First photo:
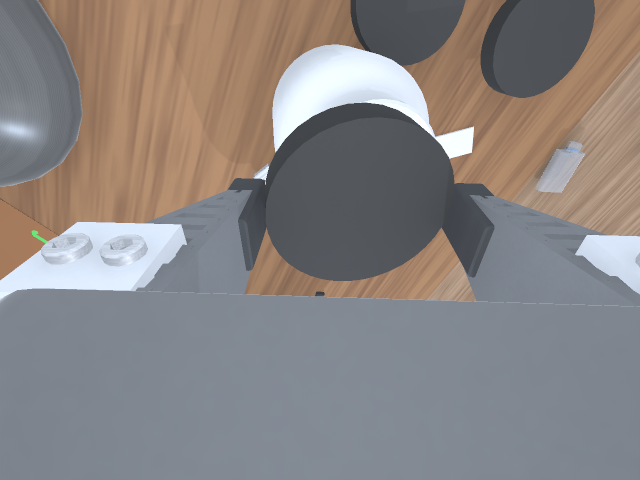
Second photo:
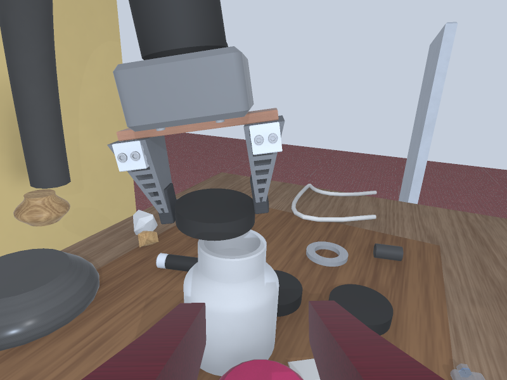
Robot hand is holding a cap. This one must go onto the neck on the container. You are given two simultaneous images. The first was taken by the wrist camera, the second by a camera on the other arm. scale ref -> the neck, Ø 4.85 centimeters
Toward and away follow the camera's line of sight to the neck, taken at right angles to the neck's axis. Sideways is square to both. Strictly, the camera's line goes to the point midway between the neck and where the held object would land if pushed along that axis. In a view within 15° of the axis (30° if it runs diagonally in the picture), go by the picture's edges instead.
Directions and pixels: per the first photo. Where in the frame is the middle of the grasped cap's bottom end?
(351, 193)
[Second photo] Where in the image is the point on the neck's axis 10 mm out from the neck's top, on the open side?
(232, 228)
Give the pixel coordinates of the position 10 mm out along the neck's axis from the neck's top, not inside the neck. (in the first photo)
(382, 183)
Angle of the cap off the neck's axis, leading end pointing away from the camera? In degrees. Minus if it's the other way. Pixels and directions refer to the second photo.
4
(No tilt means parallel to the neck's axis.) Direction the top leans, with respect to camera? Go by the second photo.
Toward the camera.
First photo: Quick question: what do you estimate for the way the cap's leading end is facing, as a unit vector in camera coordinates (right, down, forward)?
[-0.15, -0.63, 0.77]
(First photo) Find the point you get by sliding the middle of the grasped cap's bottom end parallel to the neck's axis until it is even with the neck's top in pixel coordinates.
(341, 173)
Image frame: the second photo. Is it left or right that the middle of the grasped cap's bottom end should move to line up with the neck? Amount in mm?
right, 11.6 mm
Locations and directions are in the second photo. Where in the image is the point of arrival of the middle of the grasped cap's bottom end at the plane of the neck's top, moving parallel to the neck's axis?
(215, 240)
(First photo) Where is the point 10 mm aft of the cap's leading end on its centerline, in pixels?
(359, 210)
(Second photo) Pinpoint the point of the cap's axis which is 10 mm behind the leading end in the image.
(215, 206)
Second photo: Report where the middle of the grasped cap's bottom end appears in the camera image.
(215, 219)
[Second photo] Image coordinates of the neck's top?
(232, 241)
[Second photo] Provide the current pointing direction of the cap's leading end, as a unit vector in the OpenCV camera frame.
[-0.04, 0.92, 0.39]
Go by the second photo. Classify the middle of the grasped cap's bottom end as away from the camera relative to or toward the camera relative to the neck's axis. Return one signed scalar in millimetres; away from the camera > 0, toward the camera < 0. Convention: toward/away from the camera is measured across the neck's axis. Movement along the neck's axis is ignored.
1.7
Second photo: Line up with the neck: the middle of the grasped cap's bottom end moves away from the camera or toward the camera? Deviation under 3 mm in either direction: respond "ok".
ok
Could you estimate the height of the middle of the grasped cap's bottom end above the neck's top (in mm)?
15.8 mm
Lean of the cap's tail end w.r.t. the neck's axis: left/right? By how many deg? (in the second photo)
0°
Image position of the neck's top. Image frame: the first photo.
(373, 172)
